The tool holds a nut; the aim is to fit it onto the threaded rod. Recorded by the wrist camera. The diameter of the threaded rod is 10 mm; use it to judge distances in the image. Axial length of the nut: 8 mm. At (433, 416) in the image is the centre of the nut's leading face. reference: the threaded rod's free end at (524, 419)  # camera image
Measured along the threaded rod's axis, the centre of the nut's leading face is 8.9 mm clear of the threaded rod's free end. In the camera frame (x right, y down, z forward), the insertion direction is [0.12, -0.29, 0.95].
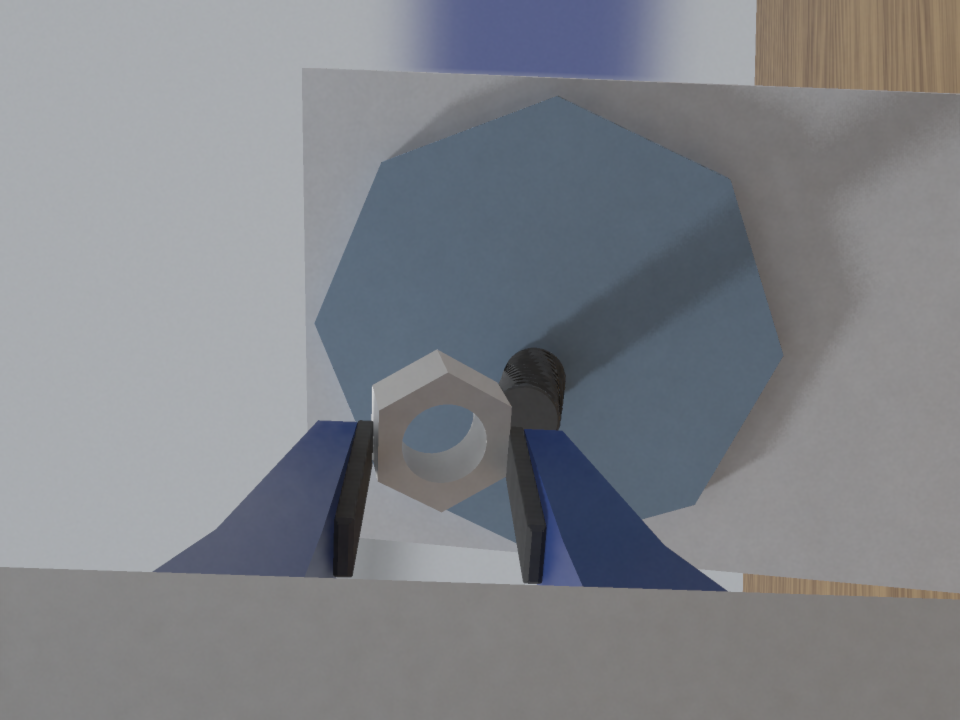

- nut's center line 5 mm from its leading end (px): (440, 432)
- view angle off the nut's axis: 24.9 degrees
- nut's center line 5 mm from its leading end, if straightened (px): (427, 430)
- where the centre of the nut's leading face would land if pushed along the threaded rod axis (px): (444, 394)

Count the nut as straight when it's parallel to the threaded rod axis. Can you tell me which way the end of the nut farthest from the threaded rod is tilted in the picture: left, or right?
Right

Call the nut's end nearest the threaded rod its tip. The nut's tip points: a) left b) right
a
